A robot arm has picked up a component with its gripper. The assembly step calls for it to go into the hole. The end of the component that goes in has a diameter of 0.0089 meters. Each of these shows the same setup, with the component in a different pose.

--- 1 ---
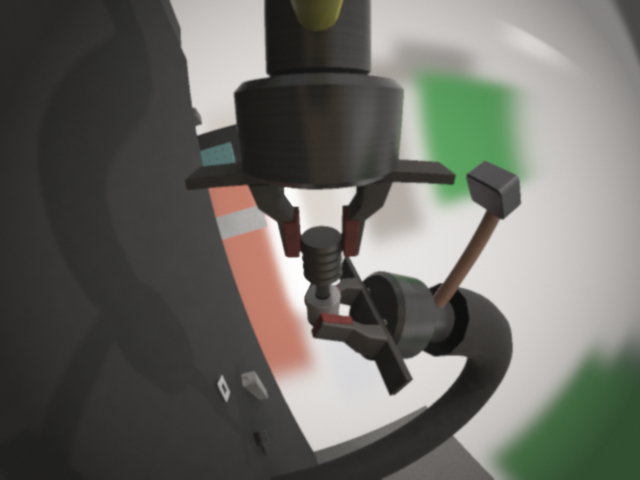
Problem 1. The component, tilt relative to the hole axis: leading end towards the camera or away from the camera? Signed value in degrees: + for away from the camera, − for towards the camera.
0

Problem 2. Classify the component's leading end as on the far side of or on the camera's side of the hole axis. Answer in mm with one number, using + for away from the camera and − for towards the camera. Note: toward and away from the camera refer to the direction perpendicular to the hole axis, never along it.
0.0

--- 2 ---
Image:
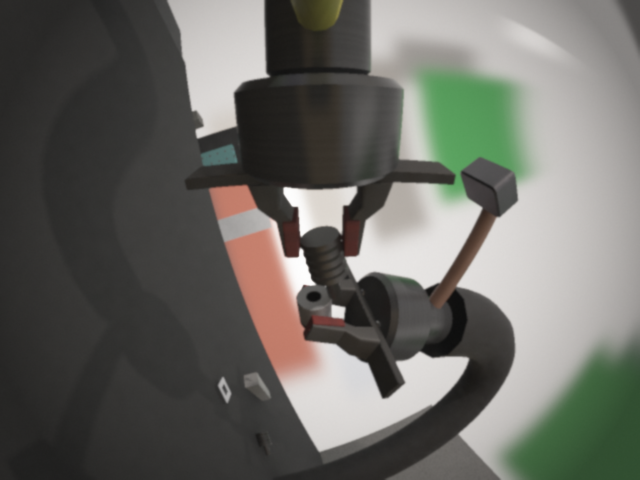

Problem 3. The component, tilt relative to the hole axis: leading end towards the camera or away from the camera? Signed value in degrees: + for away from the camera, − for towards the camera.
-4

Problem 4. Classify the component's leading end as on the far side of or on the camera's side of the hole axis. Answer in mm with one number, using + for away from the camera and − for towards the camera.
-0.8

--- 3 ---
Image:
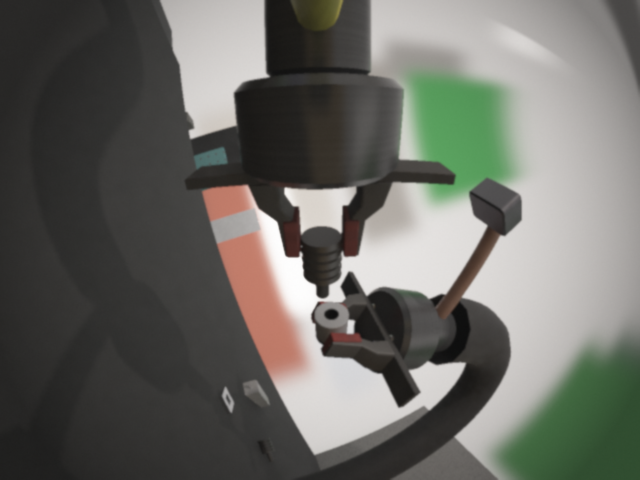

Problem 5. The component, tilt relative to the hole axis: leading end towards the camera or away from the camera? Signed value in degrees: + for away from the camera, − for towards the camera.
-1

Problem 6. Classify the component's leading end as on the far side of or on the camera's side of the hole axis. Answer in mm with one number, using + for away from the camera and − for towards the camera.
6.0

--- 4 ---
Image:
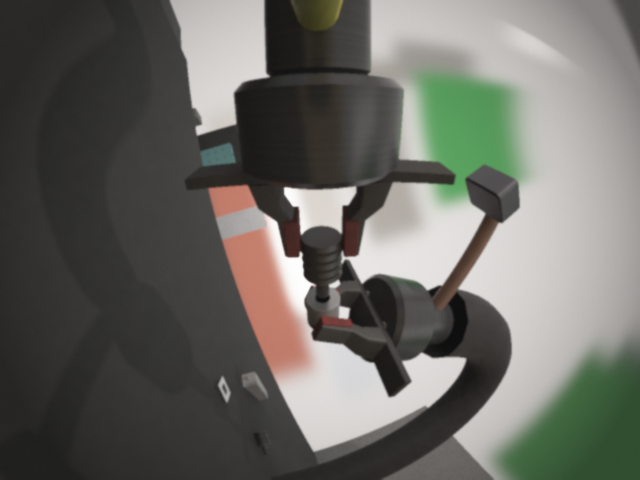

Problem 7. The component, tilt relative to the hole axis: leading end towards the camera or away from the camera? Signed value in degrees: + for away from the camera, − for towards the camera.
0

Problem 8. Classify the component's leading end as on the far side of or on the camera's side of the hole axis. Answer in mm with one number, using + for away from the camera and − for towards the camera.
0.2

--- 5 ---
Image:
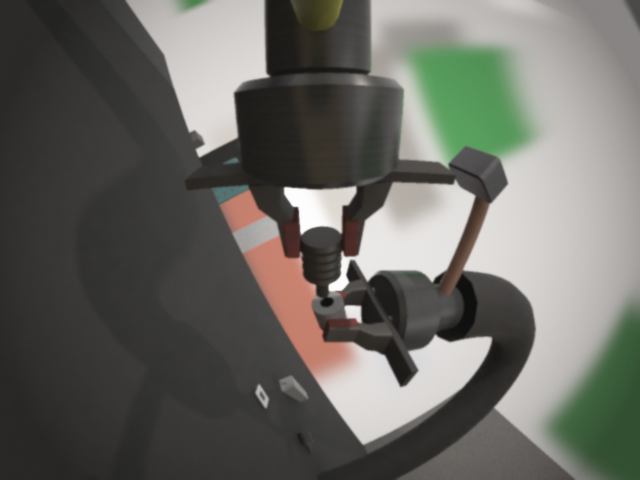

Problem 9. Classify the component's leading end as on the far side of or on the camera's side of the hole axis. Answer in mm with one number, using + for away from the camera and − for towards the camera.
-6.4

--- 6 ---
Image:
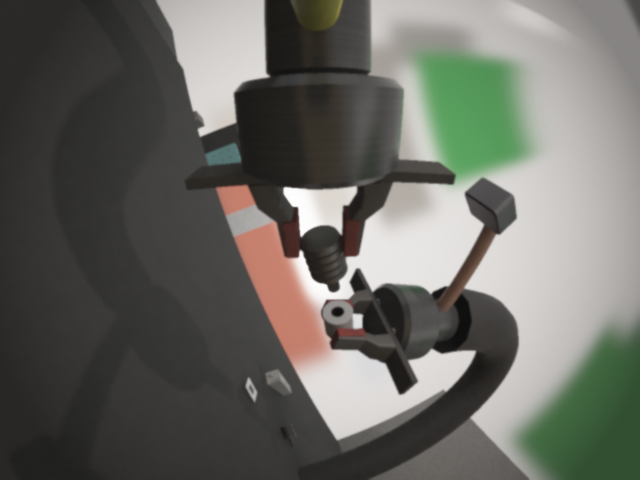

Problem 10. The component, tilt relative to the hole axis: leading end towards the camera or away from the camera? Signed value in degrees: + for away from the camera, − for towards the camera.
3

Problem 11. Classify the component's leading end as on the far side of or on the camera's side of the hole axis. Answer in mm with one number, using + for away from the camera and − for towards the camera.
-1.6

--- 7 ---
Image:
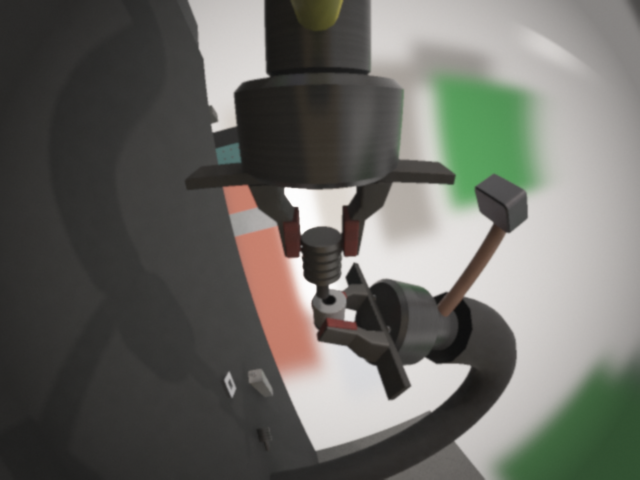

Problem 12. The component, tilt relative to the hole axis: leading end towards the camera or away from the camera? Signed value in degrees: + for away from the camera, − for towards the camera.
-1

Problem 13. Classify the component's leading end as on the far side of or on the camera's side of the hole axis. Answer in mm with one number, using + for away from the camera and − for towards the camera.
-2.7

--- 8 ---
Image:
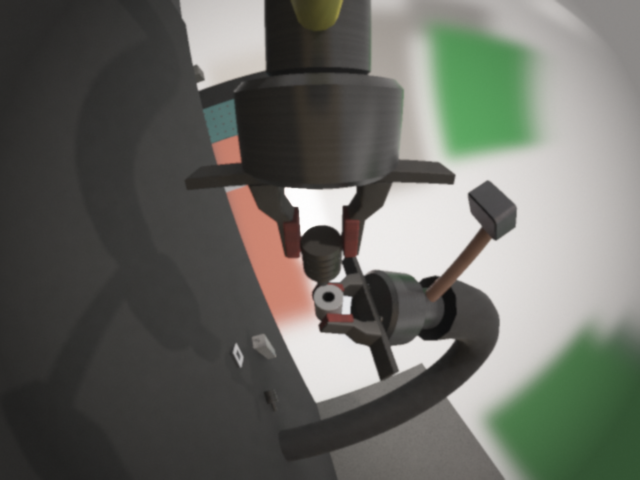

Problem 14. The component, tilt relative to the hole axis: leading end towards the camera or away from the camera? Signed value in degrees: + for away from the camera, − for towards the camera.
5

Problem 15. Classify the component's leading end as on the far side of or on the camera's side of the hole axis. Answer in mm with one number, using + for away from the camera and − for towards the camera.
-2.6
